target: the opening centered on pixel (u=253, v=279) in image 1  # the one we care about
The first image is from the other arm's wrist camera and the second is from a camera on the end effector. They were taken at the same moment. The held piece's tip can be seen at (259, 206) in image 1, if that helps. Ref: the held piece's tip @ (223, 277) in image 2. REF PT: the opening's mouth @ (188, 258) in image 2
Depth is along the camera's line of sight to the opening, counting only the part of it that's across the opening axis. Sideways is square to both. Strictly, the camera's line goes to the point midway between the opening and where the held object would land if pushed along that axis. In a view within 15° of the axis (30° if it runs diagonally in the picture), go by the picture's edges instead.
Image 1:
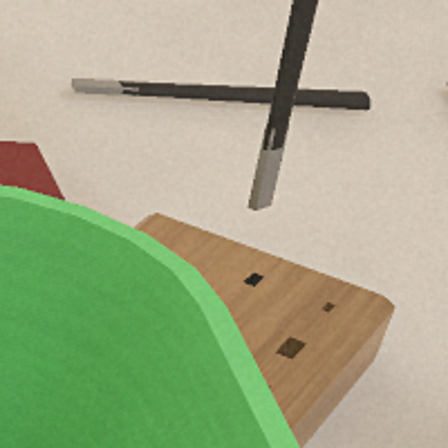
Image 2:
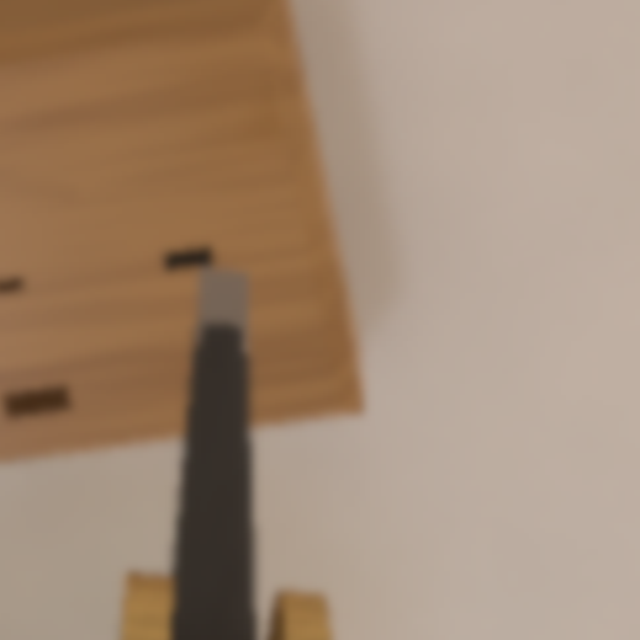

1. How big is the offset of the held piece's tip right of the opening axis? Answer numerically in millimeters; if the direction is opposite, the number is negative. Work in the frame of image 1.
-2.4

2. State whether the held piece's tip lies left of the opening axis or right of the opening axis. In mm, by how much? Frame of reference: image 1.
Left, 2.4 mm

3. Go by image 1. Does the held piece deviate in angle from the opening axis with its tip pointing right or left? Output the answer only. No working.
Right

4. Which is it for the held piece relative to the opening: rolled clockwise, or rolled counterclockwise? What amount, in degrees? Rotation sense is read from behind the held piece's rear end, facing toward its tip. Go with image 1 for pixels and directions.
Unclear from this view: somewhere between 29.0° clockwise and 1.0° clockwise. A closer look or another angle would help.

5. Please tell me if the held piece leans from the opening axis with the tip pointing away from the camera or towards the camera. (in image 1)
Towards

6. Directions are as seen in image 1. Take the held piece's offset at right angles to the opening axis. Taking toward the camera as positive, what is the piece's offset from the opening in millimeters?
-4.3 mm

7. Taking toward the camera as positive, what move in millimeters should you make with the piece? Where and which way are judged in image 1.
4.3 mm
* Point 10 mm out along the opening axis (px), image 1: (275, 215)
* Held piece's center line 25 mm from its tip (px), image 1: (299, 27)
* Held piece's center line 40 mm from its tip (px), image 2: (212, 605)
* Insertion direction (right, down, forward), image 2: [0.06, -0.33, 0.94]
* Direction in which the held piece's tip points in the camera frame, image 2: [0.06, -0.23, 0.97]
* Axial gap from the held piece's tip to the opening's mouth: 8.7 mm
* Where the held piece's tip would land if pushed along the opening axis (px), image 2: (225, 215)
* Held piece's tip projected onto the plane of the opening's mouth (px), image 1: (241, 262)

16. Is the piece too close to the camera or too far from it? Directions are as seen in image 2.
Too close

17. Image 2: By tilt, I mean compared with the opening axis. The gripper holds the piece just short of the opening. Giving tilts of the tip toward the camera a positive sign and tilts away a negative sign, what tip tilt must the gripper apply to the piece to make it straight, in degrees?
+5.8°
